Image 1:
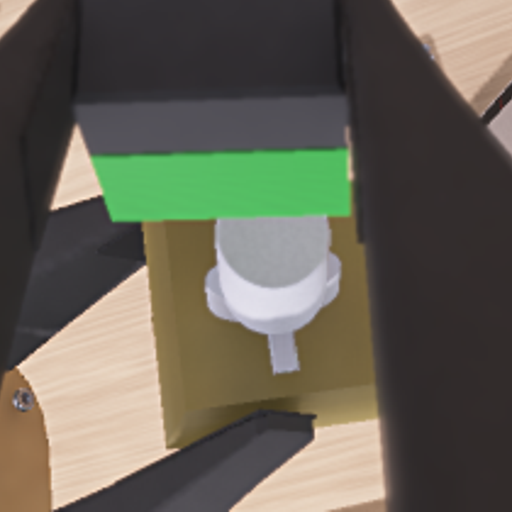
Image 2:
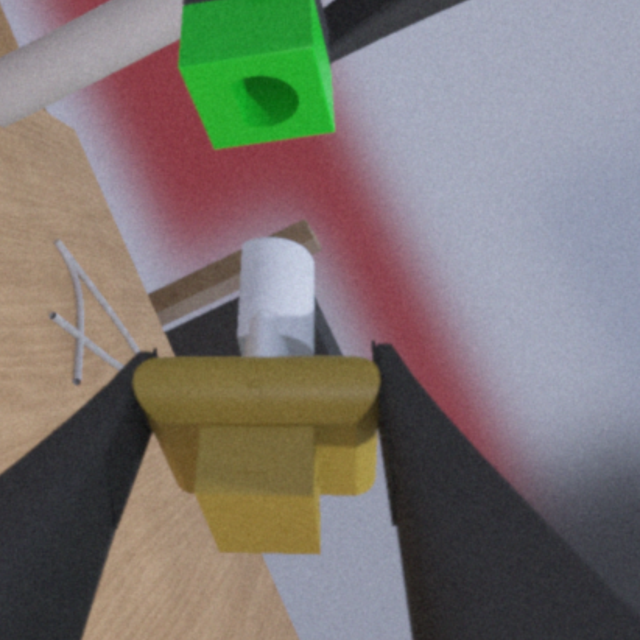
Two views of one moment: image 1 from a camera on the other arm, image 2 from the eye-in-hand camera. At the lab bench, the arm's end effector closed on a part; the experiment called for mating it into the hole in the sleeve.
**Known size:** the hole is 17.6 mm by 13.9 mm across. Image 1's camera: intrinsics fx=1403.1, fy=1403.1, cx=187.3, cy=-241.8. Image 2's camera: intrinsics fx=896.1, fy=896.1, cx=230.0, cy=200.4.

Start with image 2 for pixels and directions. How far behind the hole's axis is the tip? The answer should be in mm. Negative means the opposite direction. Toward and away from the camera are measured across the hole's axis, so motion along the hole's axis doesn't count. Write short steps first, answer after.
Image 2: tip at [270, 260], hole at [259, 102]
Image 1: tip at [272, 232], hole at [230, 109]
Let g be the gap along the axis, d the offset away from image 2's camera, and s the offset to the right in image 2
s ≈ 2.1 mm
In image 2 it looks 31.8 mm out along the axis: 0.76 g + 0.65 d = 31.8
In image 1 it looks 3.1 mm across the axis (right is positive): 1.0 d + 0.06 s = 3.1
Solving: g = 39.3 mm, d = 3.0 mm
=> +3.0
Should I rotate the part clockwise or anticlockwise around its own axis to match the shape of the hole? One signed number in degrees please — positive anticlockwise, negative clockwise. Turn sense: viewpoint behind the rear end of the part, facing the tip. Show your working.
Across its tip, its midline runs from [238, 261] to [302, 260]
Matched to the hole, that would run from [239, 263] to [302, 257]
So it's rolled about 8° clockwise
=> +8
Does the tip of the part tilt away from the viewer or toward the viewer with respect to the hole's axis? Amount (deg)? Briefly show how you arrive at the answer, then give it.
If it were straight, the part would be seen about 59° from end-on
It's seen about 57° from end-on
Its rear end leans 59 - 57 = 2° toward the viewer, so its tip points away from the viewer
=> 2° away
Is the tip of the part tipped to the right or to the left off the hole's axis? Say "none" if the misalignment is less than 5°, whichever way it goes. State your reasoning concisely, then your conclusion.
Tip at [270, 260]
50 mm back along its center line: [262, 508]
If it were straight, that would be at [273, 513]
The difference has a component of 10.2 px to the left
At about 5.89 px/mm, that's 10.2 / 5.89 = 1.7 mm
Its rear end leans asin(1.7 / 50) = 2° that way, so its tip points to the right
=> none
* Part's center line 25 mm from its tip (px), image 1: [273, 286]
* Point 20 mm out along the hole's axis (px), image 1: [241, 171]
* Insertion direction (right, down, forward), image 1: [-0.10, -0.64, -0.77]
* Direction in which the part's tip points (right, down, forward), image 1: [-0.05, -0.62, -0.78]
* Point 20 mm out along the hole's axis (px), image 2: [260, 174]
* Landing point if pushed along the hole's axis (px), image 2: [269, 110]
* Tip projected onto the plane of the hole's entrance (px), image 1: [255, 118]
